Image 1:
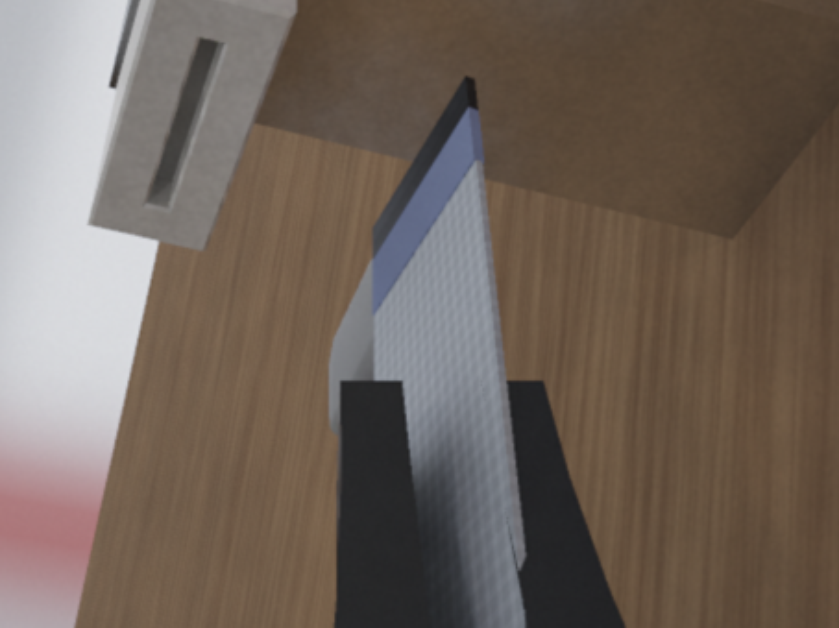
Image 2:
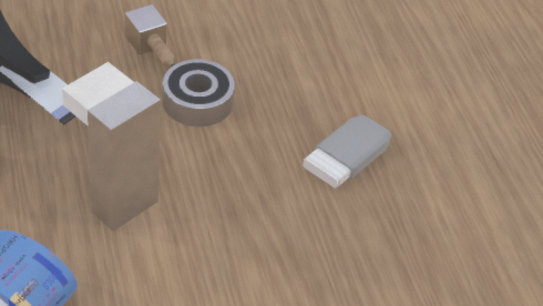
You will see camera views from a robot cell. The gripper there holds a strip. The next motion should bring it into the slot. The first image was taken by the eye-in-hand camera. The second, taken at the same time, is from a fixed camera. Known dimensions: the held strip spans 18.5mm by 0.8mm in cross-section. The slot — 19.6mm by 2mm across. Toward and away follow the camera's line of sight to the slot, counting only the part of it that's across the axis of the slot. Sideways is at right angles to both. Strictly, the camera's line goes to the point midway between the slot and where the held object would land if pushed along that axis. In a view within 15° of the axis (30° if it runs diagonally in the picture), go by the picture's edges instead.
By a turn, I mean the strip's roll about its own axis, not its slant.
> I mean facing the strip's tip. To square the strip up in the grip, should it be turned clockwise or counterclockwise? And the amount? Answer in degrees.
Clockwise, 21°
